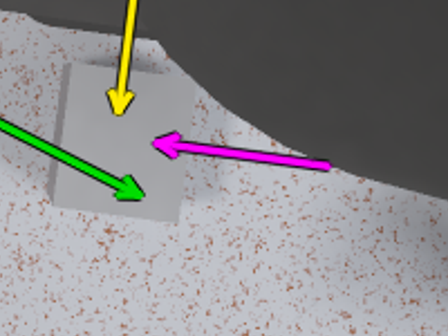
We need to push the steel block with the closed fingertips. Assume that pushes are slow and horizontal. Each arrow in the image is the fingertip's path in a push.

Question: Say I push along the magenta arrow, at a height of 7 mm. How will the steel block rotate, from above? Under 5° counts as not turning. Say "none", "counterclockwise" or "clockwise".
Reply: none
